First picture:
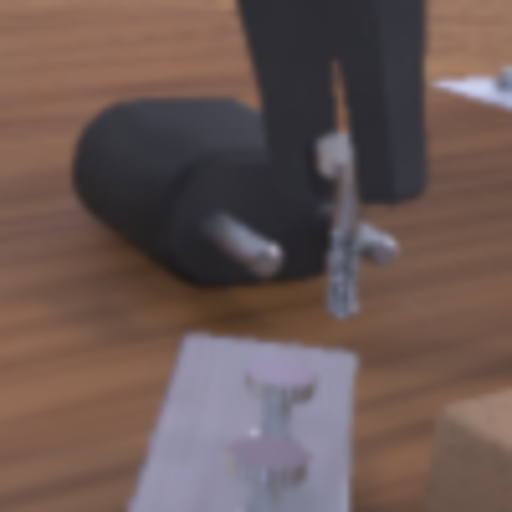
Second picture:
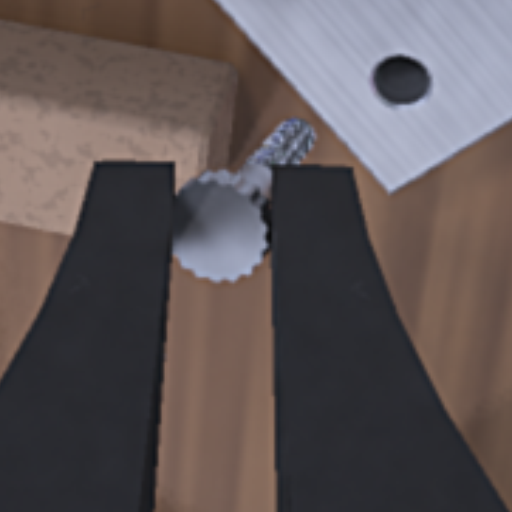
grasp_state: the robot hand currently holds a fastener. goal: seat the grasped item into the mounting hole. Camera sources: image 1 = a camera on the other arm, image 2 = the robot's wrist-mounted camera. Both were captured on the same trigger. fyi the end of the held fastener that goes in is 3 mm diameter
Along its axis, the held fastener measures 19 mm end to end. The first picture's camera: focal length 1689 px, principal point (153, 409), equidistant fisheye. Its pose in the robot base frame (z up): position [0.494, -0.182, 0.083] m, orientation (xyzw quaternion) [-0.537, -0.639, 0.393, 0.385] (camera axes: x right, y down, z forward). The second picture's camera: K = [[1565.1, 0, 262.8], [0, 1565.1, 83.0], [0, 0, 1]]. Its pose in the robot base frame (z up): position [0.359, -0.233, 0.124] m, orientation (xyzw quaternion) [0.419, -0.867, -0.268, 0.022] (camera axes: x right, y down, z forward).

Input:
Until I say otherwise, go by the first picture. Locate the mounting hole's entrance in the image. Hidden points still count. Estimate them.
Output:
(284, 369)

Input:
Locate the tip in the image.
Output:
(341, 310)

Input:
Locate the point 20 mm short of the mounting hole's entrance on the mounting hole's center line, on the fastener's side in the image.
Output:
(302, 197)

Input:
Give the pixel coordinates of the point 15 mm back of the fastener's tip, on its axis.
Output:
(349, 187)

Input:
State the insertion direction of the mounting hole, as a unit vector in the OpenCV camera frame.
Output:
[-0.07, 0.92, 0.39]

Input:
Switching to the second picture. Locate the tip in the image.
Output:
(297, 135)

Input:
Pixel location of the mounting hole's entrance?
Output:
(401, 82)

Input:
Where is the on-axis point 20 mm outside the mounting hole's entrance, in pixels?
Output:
(369, 221)

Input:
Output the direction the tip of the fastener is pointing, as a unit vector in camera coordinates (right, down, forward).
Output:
[0.30, -0.29, 0.91]

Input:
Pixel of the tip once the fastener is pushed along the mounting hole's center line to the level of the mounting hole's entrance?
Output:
(316, 77)

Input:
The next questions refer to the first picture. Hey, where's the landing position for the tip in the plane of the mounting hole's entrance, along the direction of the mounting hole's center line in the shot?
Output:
(332, 389)

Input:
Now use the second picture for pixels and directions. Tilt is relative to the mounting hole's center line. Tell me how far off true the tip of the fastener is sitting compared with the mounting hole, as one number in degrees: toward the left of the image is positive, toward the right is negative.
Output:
-9°

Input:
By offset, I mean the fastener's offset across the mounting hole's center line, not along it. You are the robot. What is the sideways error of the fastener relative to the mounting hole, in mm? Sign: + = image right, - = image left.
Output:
-6.7 mm

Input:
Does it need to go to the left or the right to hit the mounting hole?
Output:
right

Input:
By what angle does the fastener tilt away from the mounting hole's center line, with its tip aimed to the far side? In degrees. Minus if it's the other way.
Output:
10

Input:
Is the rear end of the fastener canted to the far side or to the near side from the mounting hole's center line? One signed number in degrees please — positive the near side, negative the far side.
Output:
10

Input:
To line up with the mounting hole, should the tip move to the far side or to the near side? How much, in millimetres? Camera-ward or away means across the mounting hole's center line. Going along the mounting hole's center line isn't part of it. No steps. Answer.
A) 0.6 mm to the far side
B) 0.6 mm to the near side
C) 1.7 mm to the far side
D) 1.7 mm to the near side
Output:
D

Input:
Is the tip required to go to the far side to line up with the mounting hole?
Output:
no

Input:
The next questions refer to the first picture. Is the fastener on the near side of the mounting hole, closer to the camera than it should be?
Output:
Yes

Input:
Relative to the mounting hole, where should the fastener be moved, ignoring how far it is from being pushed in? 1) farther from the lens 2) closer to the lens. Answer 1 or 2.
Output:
1

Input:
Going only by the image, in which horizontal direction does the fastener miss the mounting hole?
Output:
Rightward
